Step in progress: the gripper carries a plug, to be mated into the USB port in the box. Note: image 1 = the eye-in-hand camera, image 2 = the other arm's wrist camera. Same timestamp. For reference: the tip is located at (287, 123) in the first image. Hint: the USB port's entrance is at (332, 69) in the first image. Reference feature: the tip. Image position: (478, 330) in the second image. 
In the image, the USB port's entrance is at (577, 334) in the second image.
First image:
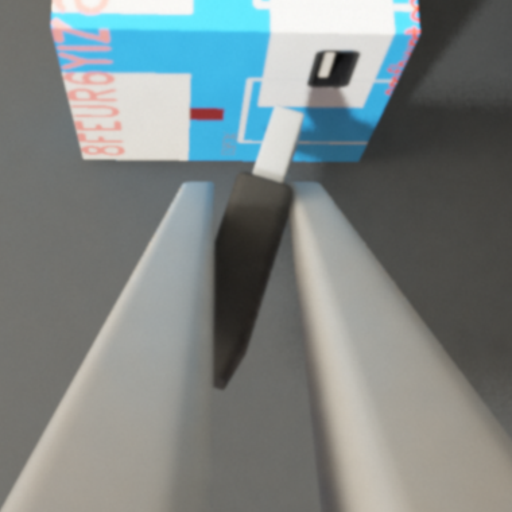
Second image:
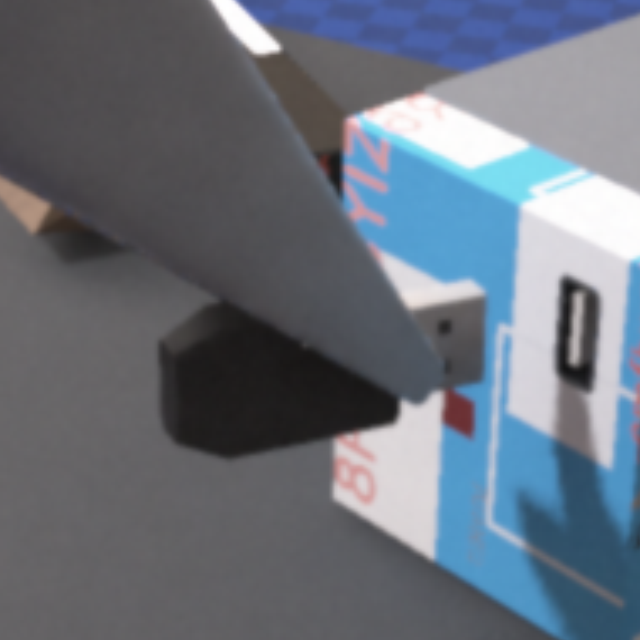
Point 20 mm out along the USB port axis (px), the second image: (457, 386)
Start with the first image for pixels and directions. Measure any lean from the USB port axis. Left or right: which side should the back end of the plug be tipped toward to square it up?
Right
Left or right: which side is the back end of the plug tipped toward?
Left
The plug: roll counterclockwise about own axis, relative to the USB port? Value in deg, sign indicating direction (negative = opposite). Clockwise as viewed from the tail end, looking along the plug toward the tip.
2.1
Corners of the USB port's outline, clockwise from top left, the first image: (321, 51), (355, 52), (343, 85), (311, 85)
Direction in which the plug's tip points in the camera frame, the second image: [0.91, -0.18, 0.37]
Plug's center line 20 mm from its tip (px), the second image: (325, 361)
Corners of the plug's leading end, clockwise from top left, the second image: (471, 278), (488, 293), (485, 383), (469, 367)
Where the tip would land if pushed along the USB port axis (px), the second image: (533, 307)
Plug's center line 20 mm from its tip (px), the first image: (248, 245)
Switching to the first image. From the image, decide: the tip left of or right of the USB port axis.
Left
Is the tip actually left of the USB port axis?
Yes
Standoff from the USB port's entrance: 9.3 mm
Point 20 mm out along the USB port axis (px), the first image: (339, 191)
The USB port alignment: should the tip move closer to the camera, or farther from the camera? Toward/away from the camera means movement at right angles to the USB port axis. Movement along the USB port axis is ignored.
Farther
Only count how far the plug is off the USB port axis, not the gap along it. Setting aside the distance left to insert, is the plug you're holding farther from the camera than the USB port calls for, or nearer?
Nearer
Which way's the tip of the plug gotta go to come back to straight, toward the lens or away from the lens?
Toward
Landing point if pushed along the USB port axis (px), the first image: (286, 67)
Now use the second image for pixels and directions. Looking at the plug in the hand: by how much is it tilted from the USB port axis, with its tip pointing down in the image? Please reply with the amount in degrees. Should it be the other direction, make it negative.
10.6
